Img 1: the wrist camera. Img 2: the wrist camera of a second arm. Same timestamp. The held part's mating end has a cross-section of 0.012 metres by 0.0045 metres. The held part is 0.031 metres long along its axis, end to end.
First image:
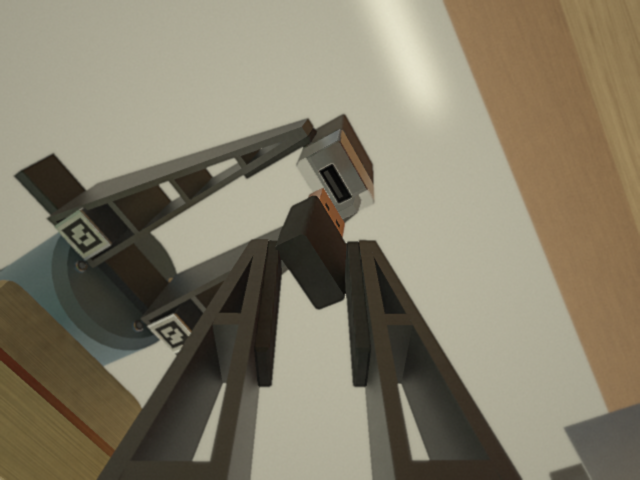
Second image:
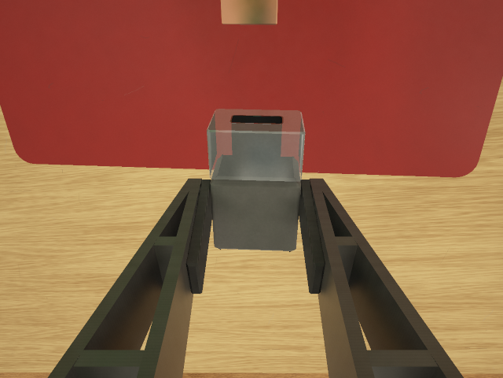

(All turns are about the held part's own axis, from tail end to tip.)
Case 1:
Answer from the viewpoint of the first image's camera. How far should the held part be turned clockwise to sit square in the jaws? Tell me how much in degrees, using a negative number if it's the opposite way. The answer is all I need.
31
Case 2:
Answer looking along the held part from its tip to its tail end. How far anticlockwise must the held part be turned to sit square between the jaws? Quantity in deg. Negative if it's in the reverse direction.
31
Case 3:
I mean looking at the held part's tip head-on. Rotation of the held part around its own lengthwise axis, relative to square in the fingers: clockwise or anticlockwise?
Clockwise
